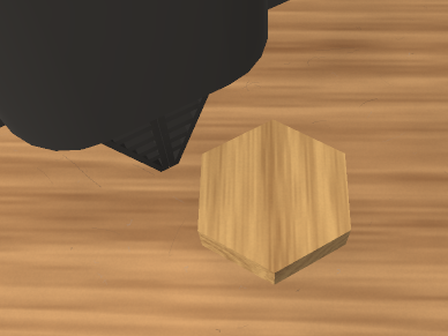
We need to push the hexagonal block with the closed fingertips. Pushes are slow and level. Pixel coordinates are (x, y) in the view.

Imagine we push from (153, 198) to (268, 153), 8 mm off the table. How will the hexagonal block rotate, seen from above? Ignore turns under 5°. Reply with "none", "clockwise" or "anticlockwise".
clockwise
